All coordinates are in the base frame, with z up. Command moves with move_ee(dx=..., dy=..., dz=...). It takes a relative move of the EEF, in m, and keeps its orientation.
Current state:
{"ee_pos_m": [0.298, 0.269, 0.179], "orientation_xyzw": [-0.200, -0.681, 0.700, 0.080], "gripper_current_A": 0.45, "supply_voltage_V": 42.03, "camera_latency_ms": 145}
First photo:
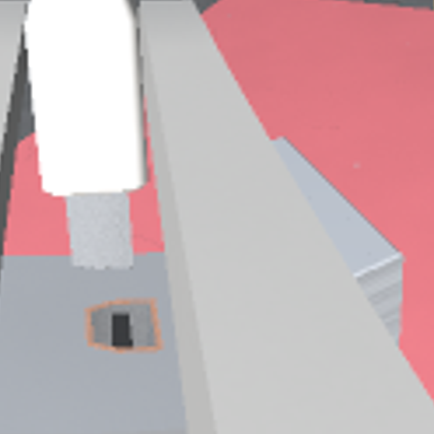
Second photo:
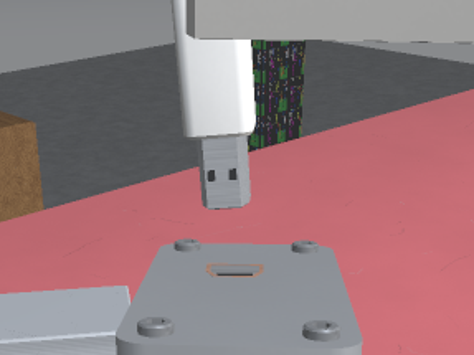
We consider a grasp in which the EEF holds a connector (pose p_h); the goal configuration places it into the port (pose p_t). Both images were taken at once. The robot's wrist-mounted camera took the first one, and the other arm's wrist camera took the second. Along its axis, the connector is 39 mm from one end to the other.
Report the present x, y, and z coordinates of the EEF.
[0.298, 0.269, 0.179]
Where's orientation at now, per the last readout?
[-0.200, -0.681, 0.700, 0.080]
